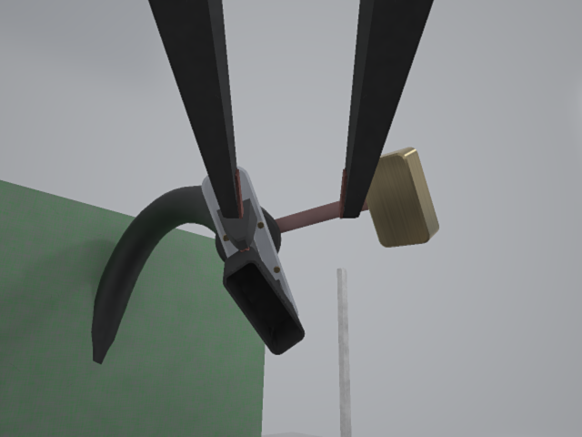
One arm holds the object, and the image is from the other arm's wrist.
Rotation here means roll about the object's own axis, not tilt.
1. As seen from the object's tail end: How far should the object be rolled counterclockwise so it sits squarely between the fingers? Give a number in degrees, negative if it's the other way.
14
